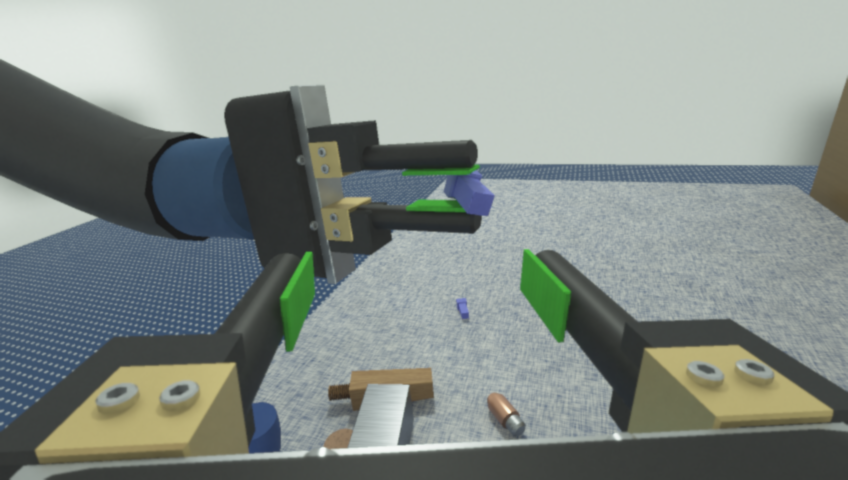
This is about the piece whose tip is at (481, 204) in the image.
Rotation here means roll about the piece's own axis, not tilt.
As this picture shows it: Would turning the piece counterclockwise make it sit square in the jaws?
yes
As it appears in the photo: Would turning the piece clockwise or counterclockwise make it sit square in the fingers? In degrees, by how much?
18° counterclockwise
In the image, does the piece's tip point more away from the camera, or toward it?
toward
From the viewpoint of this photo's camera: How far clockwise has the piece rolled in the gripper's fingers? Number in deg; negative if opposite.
18
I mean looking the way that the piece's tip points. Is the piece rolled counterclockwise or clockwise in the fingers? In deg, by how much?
18° counterclockwise
